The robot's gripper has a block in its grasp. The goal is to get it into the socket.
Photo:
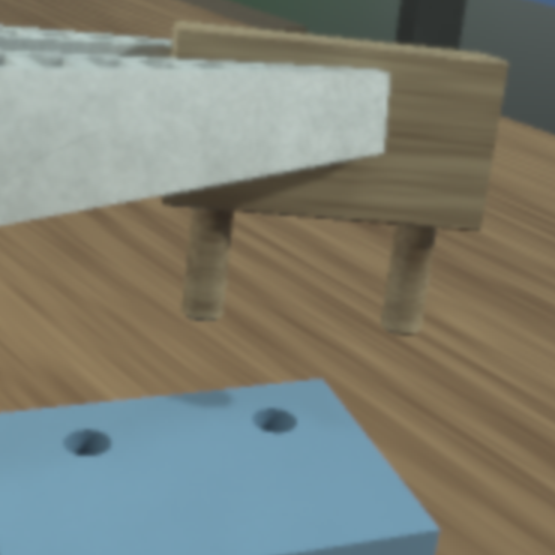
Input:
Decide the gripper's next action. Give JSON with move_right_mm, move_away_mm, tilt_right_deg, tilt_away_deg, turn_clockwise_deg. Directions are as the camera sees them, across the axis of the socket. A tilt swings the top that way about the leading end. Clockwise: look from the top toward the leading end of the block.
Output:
{"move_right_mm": -14.8, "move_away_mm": -1.6, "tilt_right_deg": -1, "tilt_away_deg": -9, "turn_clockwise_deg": -14}
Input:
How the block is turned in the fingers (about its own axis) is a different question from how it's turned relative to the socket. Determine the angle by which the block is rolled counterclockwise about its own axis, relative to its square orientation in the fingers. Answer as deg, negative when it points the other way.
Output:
-14.4
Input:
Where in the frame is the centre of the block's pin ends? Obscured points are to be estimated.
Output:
(302, 323)
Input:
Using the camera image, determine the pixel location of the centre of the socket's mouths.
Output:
(183, 431)
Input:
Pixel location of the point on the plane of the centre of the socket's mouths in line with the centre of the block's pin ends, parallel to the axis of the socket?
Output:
(289, 434)
